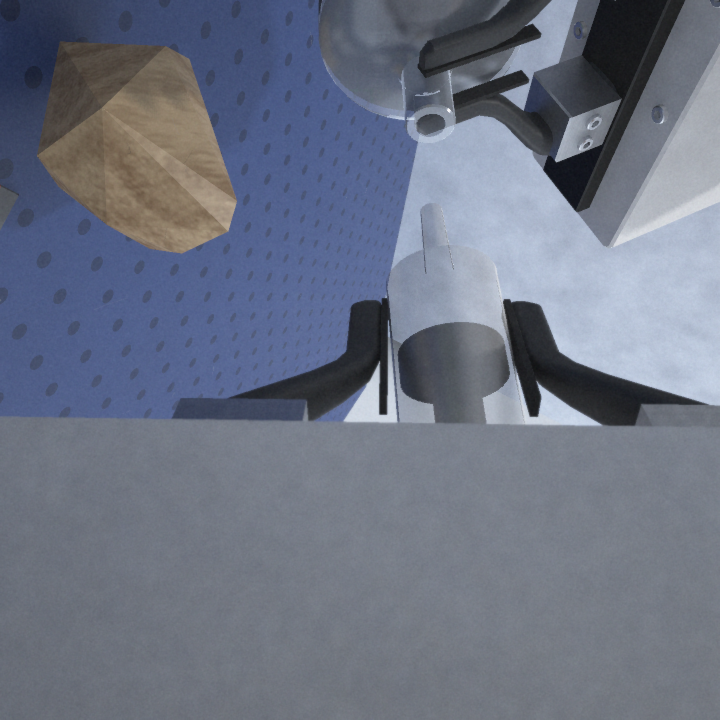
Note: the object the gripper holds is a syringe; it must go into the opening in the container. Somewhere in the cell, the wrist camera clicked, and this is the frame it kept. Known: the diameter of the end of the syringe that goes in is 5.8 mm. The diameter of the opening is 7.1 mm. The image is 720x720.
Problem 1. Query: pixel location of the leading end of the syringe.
(431, 210)
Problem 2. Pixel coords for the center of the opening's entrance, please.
(430, 125)
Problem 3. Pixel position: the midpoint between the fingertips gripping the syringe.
(444, 307)
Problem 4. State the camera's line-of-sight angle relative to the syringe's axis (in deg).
47
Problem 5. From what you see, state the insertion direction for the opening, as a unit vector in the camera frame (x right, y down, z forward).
[-0.03, -0.90, 0.44]
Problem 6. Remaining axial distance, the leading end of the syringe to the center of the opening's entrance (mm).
27.5 mm
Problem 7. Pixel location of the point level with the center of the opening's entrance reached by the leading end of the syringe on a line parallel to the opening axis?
(422, 116)
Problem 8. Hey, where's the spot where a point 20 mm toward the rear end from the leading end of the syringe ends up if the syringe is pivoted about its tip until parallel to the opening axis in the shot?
(438, 290)
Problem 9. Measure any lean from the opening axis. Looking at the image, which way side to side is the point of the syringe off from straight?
Left
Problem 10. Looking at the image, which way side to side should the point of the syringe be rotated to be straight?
Right
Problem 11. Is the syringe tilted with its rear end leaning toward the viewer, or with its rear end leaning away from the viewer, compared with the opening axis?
toward
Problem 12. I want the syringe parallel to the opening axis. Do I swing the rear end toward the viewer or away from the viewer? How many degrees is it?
4° away
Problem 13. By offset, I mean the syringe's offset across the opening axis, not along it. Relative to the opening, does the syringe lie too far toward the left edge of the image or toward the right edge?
It lies too far toward the left edge.
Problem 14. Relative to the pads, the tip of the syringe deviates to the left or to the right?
left
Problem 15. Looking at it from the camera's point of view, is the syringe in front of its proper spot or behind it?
front
